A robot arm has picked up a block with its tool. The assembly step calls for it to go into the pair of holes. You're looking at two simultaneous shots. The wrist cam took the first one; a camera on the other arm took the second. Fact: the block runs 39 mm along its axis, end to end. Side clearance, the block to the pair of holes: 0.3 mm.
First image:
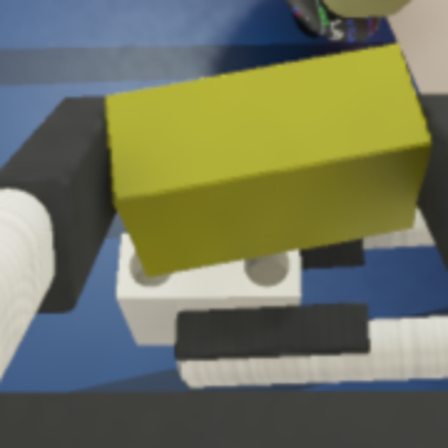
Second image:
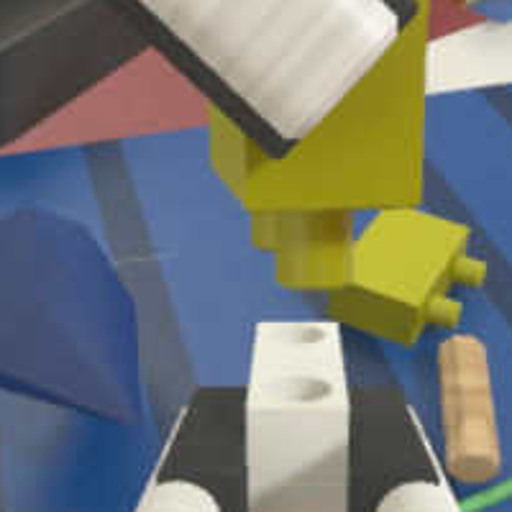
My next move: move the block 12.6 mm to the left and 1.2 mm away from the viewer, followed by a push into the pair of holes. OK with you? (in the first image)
No. Swing the block's rear end 2° to the right, pivoting on its leading end. Twist it 10° clockwise, as seen from its rear end. Then make that move, and guide it straight in.
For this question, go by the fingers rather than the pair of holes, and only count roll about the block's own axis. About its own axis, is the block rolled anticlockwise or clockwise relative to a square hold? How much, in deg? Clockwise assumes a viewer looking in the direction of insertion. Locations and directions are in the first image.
anticlockwise, 10°
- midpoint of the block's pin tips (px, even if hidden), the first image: x=273, y=229
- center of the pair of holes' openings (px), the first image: x=209, y=264
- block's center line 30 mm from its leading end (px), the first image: x=266, y=149
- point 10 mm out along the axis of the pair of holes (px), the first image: x=206, y=244
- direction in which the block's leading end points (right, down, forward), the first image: [0.06, 0.57, 0.82]
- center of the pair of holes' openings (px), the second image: x=297, y=359
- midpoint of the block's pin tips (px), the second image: x=296, y=263
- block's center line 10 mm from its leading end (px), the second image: x=296, y=182
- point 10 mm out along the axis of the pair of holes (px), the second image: x=297, y=292
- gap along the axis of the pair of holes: 17.4 mm
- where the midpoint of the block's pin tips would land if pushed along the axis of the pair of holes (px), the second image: x=296, y=392
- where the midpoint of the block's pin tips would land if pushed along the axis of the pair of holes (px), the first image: x=273, y=264
